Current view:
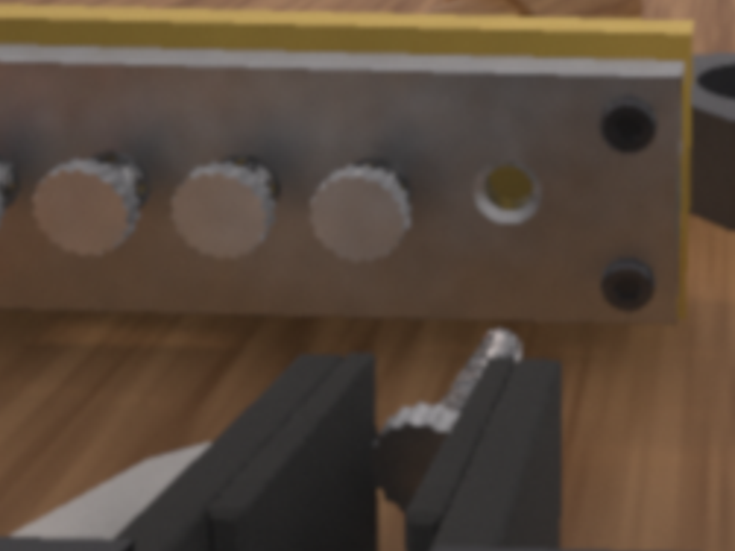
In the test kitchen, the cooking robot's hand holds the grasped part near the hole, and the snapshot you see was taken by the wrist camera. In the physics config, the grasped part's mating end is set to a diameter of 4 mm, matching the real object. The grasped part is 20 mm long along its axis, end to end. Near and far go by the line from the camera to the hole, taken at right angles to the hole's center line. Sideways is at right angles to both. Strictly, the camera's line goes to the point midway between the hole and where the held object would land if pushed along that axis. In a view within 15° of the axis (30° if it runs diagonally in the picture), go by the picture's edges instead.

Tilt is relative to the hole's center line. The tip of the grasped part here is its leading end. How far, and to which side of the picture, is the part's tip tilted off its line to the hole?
9° to the right

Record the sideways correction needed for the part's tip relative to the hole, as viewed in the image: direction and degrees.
Left, 9°

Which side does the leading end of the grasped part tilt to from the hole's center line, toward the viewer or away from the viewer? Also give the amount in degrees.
4° toward

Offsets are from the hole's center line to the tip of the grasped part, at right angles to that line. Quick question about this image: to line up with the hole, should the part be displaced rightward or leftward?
It should be displaced leftward.

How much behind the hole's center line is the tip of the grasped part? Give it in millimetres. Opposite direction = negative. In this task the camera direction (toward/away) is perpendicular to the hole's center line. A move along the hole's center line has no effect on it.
7
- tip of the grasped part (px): (502, 347)
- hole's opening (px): (507, 192)
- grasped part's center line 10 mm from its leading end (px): (465, 406)
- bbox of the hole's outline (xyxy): [482, 169, 532, 215]
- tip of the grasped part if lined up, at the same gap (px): (478, 267)
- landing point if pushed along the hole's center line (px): (528, 263)
